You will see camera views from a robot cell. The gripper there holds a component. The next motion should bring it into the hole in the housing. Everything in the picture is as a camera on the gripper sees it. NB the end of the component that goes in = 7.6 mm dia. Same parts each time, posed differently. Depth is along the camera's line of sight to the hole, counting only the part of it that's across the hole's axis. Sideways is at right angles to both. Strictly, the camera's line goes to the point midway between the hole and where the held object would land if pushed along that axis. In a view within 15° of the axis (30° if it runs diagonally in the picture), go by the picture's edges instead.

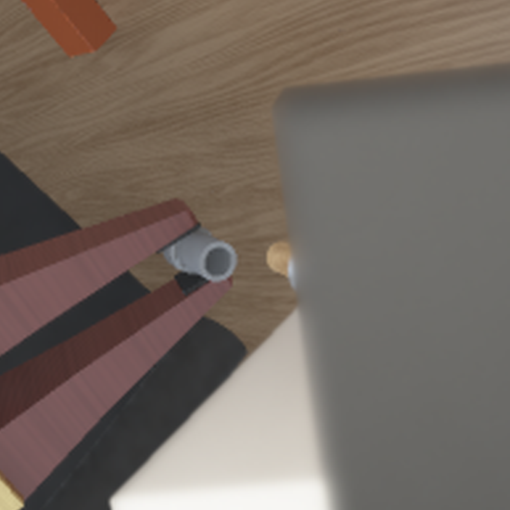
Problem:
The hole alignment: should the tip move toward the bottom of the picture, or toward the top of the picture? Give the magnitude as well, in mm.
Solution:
Down, 8.1 mm

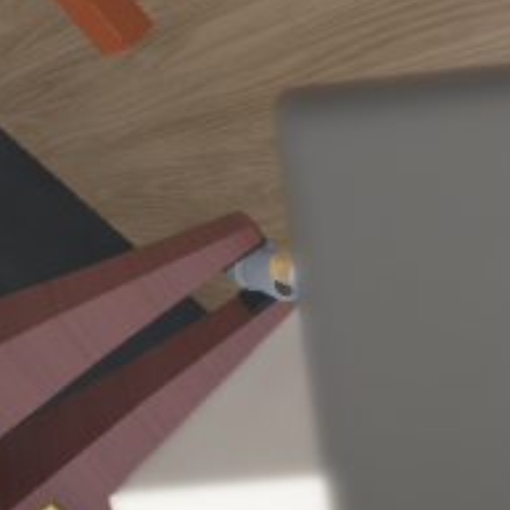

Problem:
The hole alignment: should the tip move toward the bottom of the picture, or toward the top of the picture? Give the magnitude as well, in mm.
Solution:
Down, 2.4 mm
